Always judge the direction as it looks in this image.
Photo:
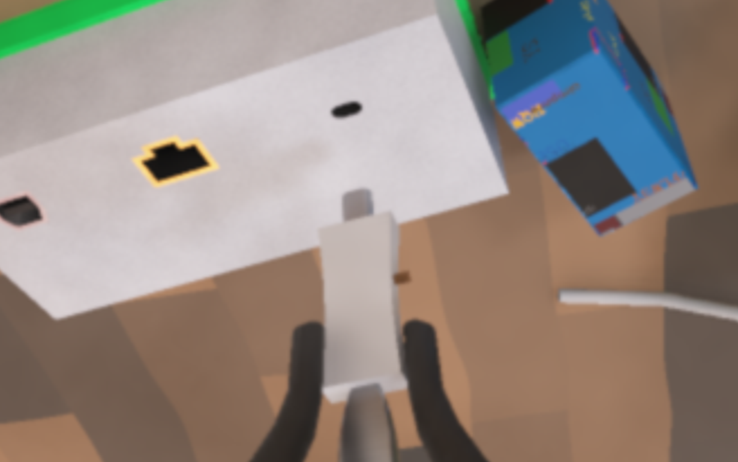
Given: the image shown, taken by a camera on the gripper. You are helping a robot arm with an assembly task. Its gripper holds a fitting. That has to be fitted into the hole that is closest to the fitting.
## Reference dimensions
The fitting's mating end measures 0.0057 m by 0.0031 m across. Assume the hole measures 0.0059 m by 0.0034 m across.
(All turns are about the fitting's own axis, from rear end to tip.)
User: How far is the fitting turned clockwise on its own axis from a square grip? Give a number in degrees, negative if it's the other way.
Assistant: -18
